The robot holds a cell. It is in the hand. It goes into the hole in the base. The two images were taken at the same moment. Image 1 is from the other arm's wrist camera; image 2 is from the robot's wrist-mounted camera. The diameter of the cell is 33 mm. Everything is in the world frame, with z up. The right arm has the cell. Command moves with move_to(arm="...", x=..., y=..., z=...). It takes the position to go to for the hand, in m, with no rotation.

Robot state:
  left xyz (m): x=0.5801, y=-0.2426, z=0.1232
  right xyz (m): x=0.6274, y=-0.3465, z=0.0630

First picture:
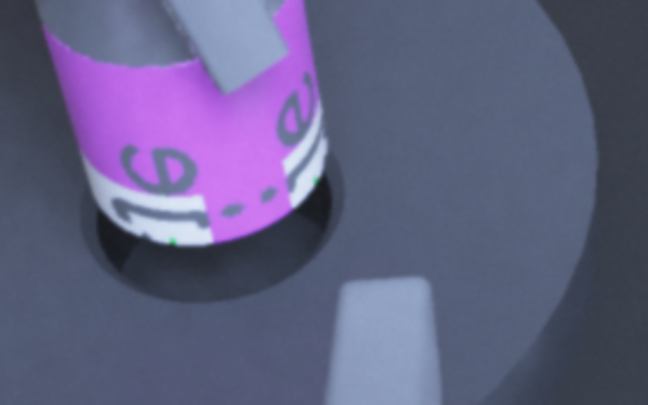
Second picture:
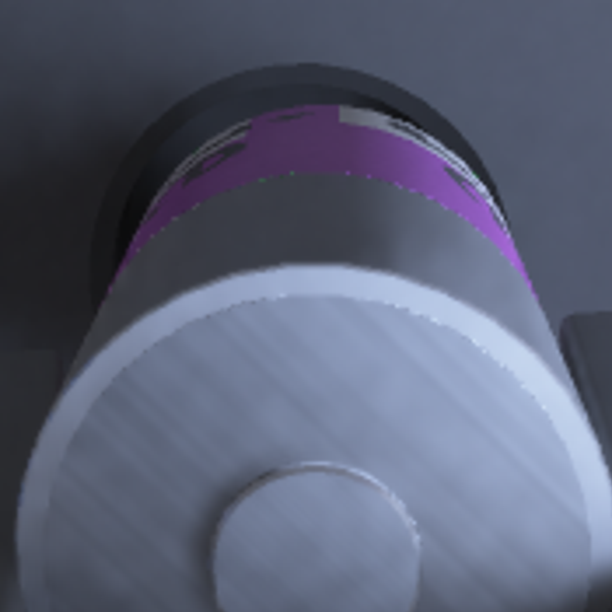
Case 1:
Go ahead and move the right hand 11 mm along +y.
move_to(arm="right", x=0.6274, y=-0.3355, z=0.0630)
